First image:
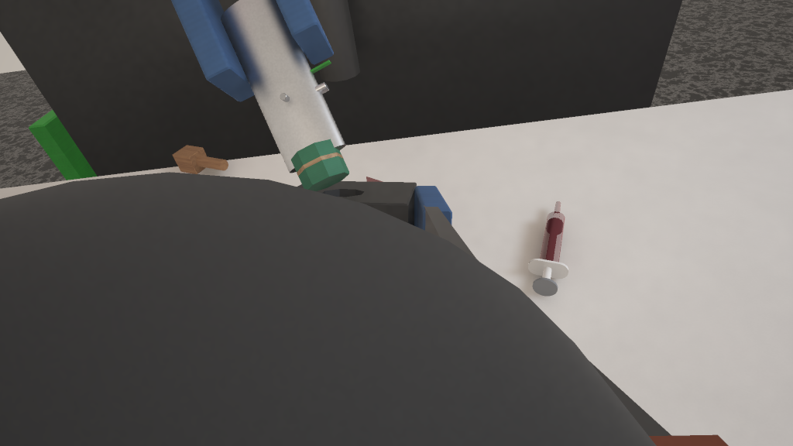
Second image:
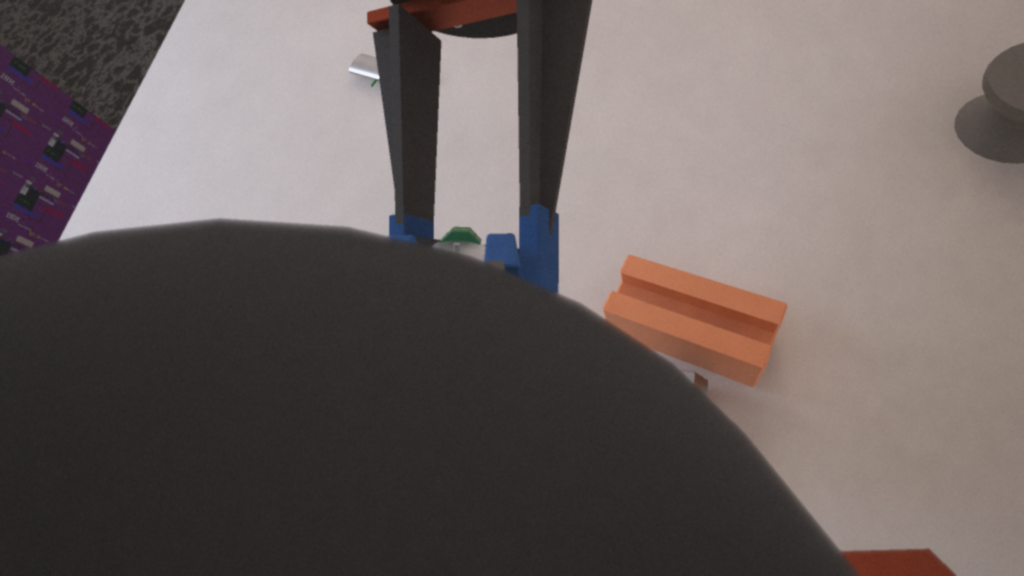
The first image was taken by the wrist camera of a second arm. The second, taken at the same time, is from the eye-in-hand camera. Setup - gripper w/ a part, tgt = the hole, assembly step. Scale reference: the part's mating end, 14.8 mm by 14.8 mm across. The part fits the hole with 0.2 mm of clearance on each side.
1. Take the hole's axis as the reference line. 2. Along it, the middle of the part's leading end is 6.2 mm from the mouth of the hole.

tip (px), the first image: [328, 182]
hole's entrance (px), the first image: [342, 192]
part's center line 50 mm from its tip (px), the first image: [266, 47]
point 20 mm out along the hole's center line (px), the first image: [340, 137]
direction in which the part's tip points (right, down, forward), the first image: [0.42, 0.91, -0.05]
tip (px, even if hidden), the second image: [461, 245]
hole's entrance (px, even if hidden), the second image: [462, 284]
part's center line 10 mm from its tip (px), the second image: [460, 251]
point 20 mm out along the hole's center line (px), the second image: [435, 284]
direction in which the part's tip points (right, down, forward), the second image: [-0.02, -0.30, 0.96]
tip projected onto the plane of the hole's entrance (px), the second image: [469, 246]
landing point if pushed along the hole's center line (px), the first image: [328, 201]
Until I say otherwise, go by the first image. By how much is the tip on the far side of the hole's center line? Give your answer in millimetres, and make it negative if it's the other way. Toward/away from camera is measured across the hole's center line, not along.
-14.5
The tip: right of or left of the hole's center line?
left
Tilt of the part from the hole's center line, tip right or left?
right
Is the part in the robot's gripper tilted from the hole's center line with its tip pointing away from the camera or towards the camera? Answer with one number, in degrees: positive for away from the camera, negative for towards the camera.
-22
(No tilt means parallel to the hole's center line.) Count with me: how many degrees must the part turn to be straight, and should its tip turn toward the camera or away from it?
22 degrees, away from the camera.
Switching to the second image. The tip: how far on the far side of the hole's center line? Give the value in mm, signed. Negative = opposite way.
-1.6
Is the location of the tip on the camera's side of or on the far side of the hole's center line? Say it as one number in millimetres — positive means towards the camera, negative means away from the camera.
1.6
